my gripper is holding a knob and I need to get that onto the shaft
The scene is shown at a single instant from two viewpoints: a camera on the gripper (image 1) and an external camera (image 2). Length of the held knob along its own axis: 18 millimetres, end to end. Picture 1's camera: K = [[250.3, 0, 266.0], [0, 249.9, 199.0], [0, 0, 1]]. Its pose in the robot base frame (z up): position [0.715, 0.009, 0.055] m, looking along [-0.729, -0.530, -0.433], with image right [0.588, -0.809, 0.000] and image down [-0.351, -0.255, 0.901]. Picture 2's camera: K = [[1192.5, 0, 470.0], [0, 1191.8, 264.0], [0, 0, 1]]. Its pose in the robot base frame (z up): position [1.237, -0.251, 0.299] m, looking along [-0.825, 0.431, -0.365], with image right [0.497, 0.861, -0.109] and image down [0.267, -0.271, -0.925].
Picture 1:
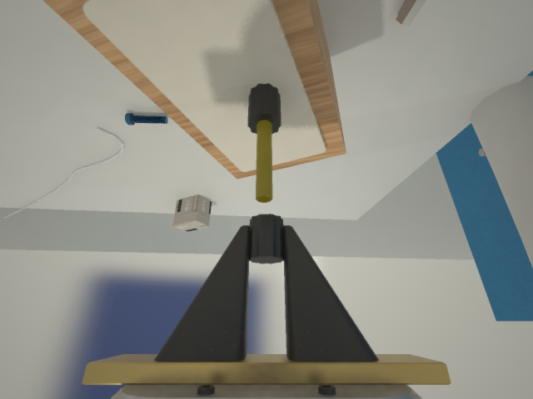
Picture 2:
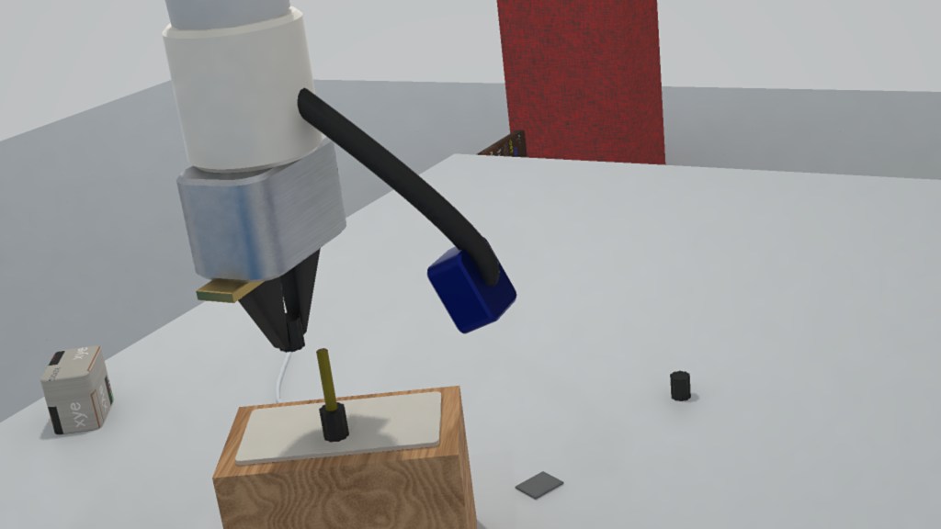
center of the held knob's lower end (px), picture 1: (266, 219)
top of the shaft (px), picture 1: (264, 199)
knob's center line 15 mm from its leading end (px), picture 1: (266, 252)
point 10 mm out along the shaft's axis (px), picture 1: (263, 223)
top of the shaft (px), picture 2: (321, 350)
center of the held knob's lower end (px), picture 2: (292, 346)
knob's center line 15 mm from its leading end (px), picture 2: (288, 323)
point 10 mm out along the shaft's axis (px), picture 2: (319, 334)
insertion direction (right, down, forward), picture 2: [0.11, 0.92, 0.36]
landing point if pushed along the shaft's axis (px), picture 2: (292, 348)
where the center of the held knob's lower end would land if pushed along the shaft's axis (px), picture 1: (266, 217)

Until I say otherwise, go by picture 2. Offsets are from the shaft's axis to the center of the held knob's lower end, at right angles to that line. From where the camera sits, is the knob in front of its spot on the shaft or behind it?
behind
